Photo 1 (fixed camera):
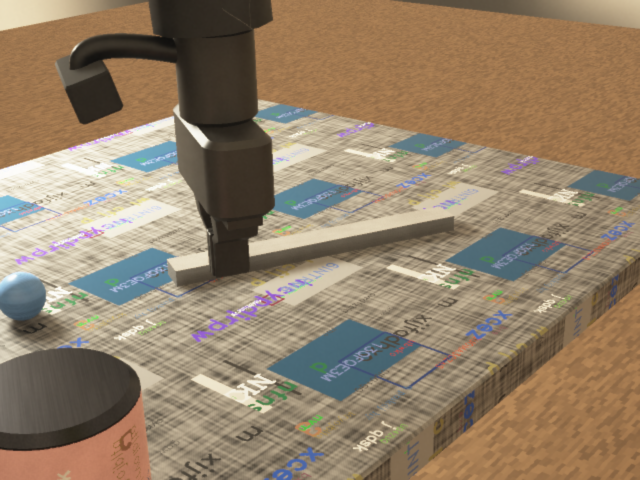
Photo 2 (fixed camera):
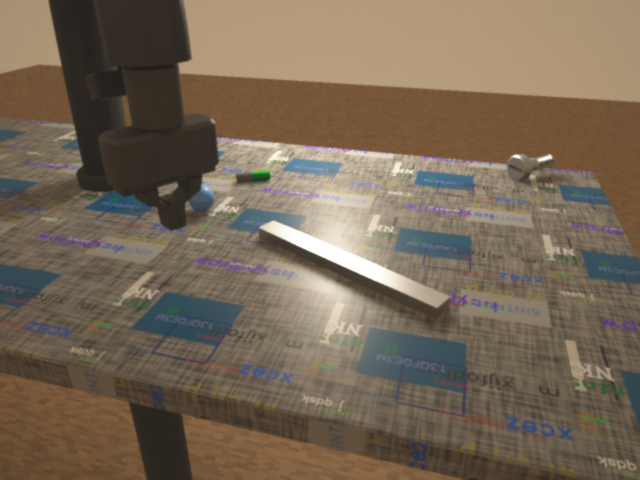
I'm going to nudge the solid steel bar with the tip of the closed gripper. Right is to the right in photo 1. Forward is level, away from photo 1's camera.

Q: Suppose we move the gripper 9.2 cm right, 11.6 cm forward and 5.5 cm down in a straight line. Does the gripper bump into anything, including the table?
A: No.
